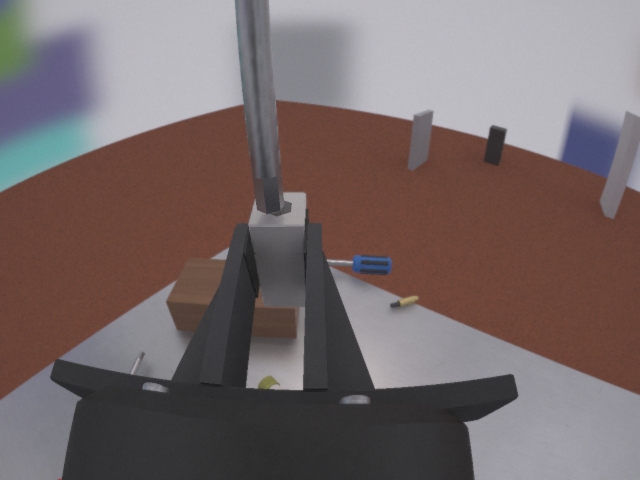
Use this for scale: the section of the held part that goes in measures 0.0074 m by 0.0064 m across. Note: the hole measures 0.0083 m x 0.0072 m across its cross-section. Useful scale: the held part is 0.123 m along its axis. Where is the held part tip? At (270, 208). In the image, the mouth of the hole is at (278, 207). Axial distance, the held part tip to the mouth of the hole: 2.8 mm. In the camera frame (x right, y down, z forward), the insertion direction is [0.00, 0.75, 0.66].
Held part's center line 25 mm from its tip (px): (260, 113)
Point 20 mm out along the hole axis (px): (272, 140)
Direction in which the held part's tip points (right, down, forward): [0.04, 0.84, 0.55]
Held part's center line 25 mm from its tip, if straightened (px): (262, 117)
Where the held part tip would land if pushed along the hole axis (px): (271, 217)
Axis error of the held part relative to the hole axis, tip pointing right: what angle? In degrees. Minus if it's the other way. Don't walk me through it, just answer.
1
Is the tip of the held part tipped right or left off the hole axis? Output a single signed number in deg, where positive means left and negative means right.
-1
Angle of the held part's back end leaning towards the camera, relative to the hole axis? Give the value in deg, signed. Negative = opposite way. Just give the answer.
-8
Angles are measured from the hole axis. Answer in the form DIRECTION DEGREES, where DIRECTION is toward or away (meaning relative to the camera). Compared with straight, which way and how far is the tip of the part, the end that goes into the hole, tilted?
toward 8
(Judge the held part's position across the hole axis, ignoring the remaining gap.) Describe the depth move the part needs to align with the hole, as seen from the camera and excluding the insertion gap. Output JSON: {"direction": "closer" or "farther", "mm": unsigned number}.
{"direction": "farther", "mm": 4.0}
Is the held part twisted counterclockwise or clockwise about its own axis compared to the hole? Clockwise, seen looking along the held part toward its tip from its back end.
Clockwise
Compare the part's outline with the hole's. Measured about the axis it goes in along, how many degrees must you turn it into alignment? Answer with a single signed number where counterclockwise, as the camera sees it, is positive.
+10 degrees
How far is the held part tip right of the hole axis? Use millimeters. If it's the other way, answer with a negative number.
-2.0
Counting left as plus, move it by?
-2.0 mm
